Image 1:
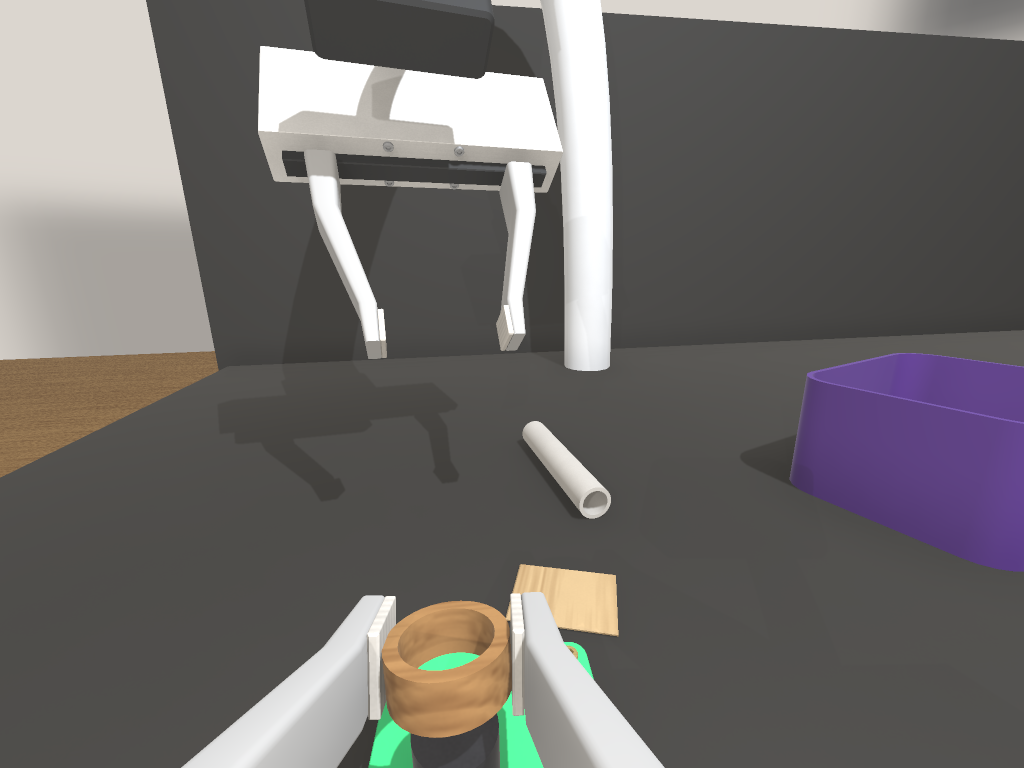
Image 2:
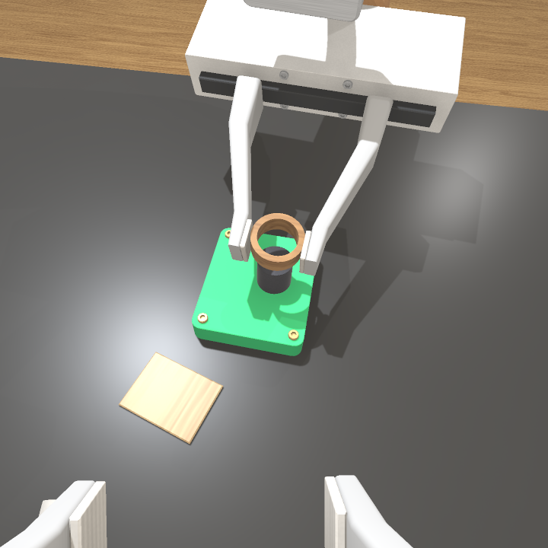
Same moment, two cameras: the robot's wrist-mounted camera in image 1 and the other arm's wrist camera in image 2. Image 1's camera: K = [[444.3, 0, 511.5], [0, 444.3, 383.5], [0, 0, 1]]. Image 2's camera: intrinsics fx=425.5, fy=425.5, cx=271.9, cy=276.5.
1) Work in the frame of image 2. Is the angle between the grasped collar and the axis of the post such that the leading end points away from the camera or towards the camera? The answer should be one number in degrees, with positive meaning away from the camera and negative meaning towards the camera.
+12
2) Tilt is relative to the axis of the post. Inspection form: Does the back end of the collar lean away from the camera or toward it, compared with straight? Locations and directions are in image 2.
The back end leans 12° toward the camera.
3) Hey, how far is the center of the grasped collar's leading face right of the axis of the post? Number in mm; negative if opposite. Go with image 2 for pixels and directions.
+0.3
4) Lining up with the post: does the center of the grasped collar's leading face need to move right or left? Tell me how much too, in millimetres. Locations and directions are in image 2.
left, 0.3 mm
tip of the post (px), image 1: (455, 727)
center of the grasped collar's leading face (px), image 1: (451, 684)
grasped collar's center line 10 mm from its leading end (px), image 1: (447, 638)
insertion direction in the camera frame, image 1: [0.01, 0.96, 0.27]
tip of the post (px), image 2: (275, 260)
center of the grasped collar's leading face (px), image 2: (276, 246)
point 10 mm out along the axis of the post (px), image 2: (276, 248)
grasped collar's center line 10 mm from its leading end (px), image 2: (277, 237)
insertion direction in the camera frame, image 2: [-0.04, 0.56, 0.83]
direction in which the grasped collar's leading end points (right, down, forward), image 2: [-0.04, 0.38, 0.92]
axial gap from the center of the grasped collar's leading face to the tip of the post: 11.4 mm
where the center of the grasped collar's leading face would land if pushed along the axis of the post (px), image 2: (275, 260)
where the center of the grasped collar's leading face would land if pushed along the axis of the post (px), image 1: (453, 726)
